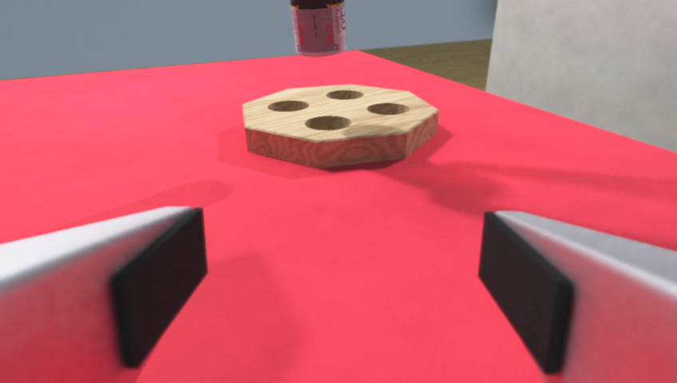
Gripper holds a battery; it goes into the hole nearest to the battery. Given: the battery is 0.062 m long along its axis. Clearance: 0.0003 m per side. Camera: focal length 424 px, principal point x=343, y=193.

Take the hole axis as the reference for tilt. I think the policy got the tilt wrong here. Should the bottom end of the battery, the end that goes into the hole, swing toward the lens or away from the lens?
toward
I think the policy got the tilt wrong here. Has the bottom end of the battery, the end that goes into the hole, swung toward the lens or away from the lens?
away
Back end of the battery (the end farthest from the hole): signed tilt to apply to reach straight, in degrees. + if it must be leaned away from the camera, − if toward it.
5.9°
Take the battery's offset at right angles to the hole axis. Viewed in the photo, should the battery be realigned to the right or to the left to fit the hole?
Right
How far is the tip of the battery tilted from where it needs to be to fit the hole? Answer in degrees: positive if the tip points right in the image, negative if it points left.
+2.9°
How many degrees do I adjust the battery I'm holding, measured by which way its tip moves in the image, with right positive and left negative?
-2.9°
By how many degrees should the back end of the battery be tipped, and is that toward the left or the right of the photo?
2.9°, toward the right.
